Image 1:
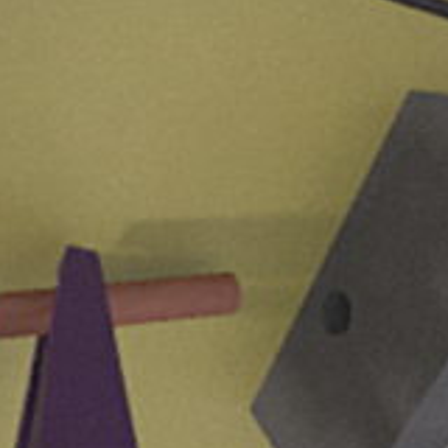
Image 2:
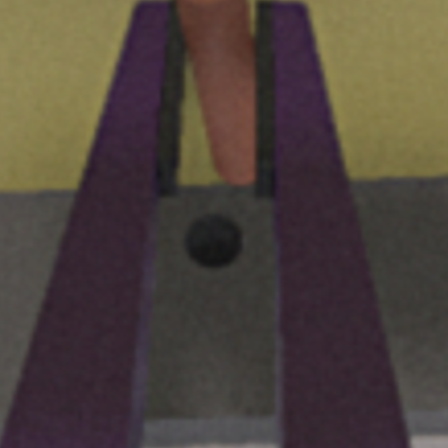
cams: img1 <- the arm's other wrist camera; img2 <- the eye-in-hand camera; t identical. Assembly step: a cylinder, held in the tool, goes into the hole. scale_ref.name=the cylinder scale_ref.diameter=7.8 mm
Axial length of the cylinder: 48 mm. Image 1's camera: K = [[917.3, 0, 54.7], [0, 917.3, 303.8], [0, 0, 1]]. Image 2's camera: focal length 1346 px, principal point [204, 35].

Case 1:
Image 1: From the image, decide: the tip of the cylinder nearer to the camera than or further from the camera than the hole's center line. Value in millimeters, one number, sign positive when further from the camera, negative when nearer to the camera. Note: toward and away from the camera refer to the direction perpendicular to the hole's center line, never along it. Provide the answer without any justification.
-1.9
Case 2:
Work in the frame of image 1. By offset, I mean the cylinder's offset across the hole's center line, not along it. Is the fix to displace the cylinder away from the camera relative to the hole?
Yes
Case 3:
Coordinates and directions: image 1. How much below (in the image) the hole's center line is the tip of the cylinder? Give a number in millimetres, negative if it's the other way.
-3.5
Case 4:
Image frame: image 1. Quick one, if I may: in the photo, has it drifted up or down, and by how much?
Up, 3.5 mm
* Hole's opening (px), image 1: [336, 313]
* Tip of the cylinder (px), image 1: [229, 293]
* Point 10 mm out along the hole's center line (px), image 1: [293, 312]
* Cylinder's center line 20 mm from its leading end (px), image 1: [131, 302]
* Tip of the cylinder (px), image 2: [240, 158]
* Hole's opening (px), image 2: [213, 241]
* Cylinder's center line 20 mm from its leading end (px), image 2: [229, 91]
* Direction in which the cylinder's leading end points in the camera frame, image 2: [0.09, 0.49, 0.87]
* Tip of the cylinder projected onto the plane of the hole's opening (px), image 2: [239, 236]
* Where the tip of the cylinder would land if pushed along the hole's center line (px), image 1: [342, 295]
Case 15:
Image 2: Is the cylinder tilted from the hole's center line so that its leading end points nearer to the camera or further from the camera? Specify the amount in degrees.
Further, 4°
